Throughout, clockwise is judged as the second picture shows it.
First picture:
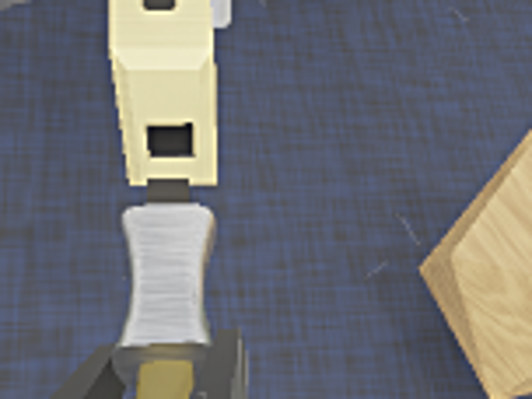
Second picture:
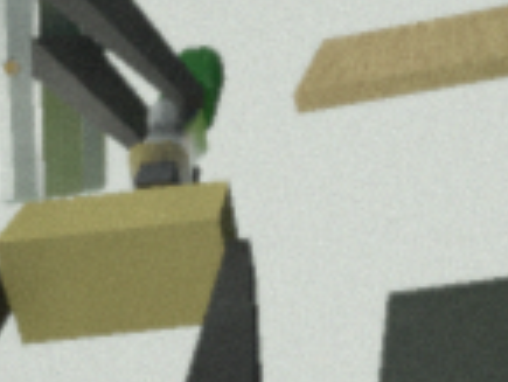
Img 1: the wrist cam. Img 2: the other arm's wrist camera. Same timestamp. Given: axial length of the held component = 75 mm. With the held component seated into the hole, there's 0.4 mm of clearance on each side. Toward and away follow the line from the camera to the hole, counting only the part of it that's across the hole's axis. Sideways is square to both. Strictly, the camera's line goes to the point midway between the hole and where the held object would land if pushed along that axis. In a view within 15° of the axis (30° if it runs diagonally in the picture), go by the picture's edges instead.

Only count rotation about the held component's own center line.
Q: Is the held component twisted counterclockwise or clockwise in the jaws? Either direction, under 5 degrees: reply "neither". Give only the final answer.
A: Counterclockwise
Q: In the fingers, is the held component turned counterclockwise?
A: Yes
